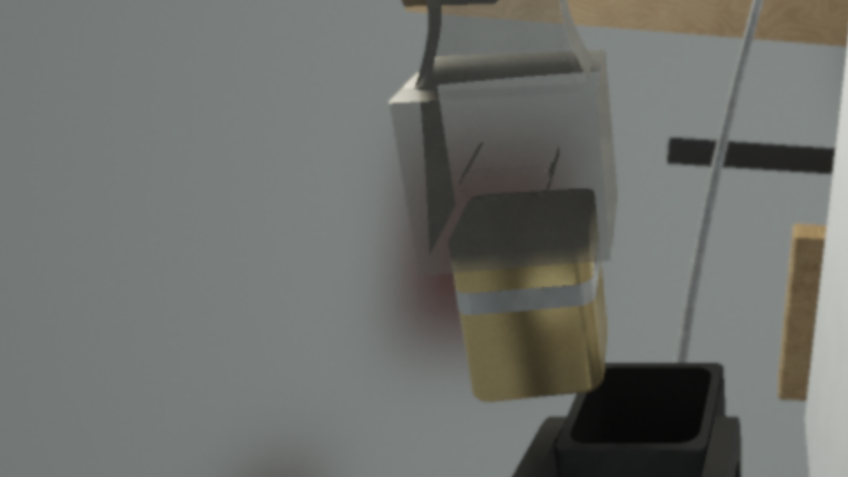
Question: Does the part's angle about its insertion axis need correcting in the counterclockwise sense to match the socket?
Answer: No.
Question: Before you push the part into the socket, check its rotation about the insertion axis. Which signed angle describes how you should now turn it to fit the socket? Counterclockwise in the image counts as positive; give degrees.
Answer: -10.1°
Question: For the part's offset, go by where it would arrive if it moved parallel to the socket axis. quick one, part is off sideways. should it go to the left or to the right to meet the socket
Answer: to the right
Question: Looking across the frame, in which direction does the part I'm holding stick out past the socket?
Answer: To the left.
